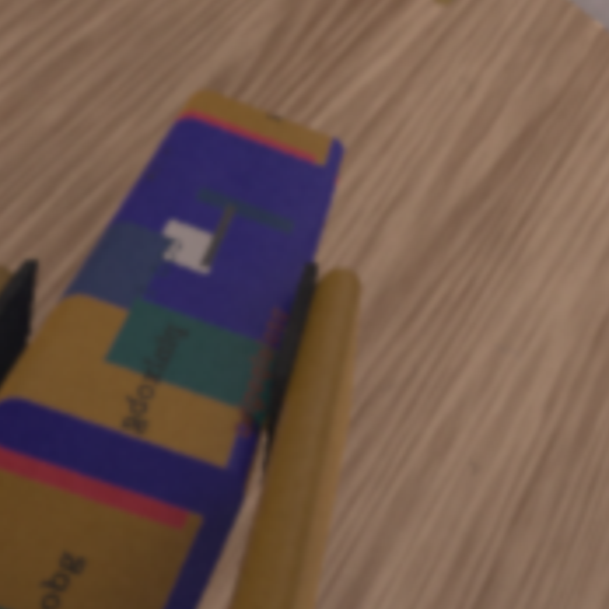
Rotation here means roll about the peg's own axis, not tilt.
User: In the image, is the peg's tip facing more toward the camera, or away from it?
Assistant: Away
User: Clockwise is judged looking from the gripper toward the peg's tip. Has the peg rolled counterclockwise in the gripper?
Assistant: No
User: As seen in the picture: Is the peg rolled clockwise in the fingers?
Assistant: Yes
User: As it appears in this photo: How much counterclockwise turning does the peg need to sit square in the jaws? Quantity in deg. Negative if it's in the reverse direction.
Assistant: 19.1
